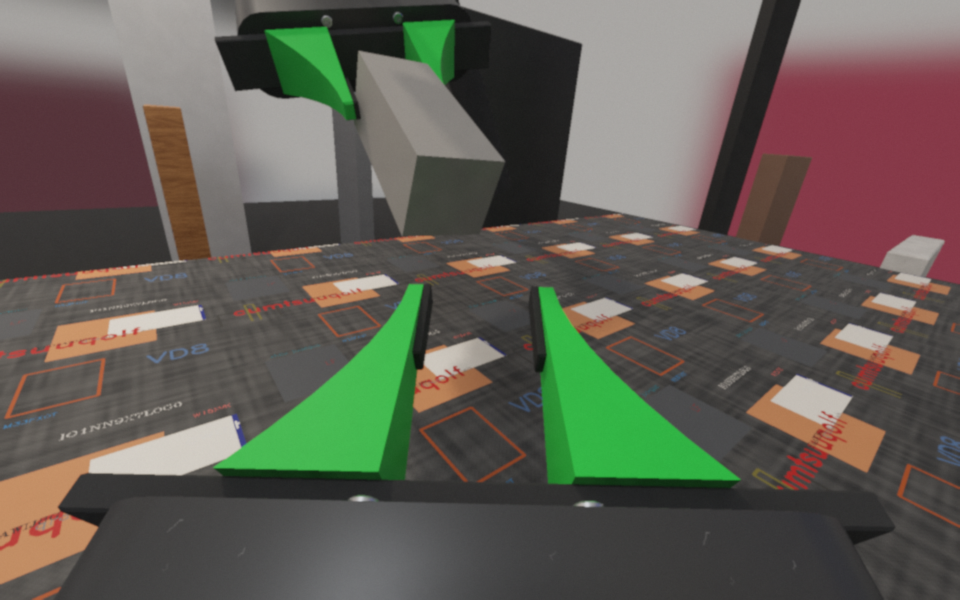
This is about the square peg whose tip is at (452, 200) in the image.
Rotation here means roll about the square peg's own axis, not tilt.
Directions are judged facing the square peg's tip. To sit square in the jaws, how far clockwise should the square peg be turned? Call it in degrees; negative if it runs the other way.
-14
